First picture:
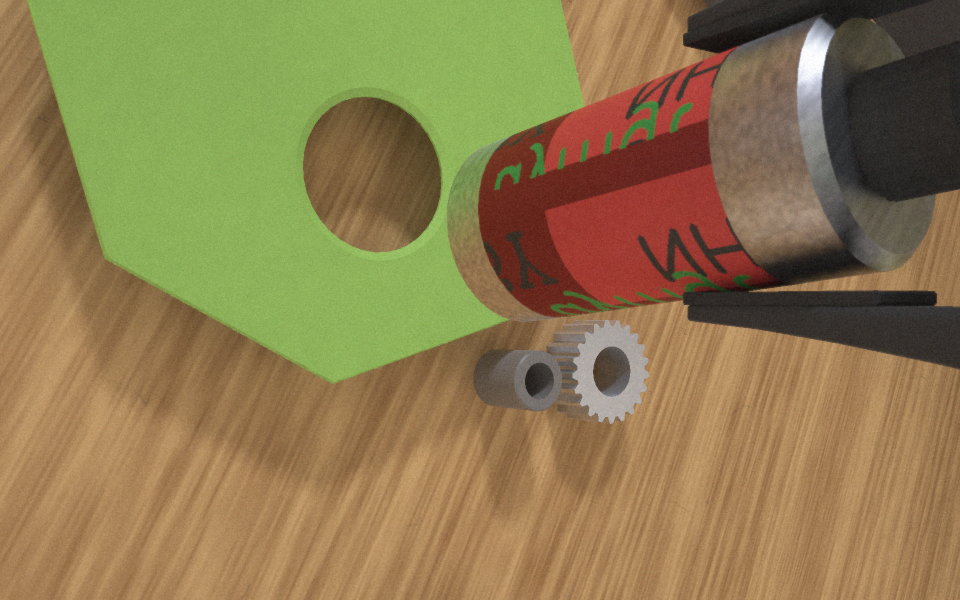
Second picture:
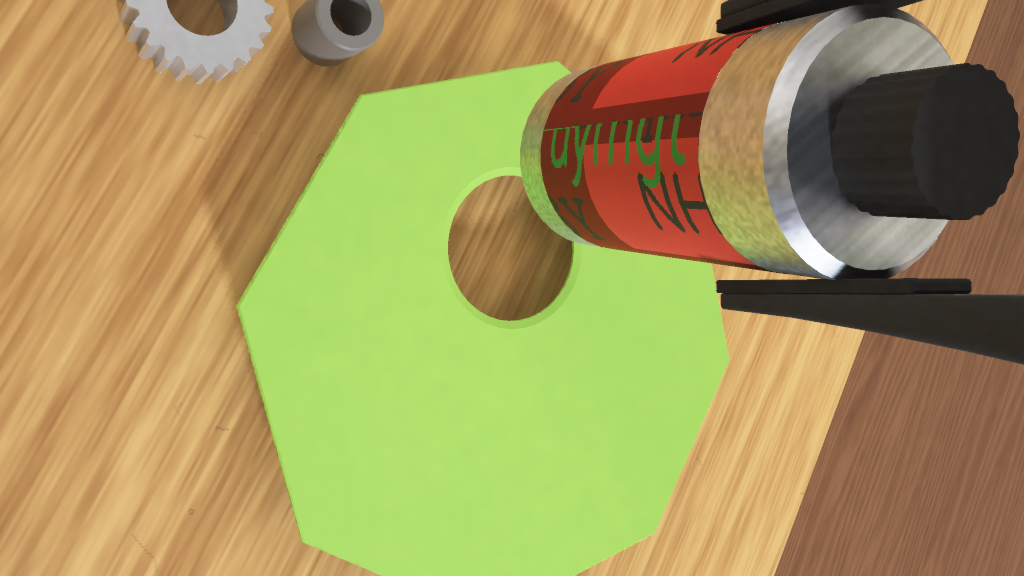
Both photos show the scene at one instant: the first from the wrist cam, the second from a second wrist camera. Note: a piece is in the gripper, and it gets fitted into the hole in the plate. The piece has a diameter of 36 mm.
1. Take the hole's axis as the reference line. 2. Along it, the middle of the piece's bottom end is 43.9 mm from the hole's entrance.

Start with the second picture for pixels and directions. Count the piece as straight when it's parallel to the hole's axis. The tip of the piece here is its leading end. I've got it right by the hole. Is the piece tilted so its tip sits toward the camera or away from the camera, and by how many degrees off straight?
Tip away from the camera, 6°

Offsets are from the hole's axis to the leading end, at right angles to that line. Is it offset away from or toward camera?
Toward

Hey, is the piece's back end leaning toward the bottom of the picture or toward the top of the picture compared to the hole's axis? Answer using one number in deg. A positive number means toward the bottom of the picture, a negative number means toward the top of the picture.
4
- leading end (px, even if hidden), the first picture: (512, 233)
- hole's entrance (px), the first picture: (377, 174)
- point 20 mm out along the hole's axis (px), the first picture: (420, 160)
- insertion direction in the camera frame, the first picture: [-0.56, 0.03, 0.83]
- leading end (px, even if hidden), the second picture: (594, 158)
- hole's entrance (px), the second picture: (515, 248)
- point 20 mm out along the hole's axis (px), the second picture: (557, 247)
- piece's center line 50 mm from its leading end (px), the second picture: (756, 151)
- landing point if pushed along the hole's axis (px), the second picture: (492, 175)
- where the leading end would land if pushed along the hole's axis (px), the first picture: (404, 250)

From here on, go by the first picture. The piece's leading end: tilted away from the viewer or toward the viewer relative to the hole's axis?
toward

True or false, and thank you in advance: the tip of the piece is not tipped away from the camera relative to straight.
True
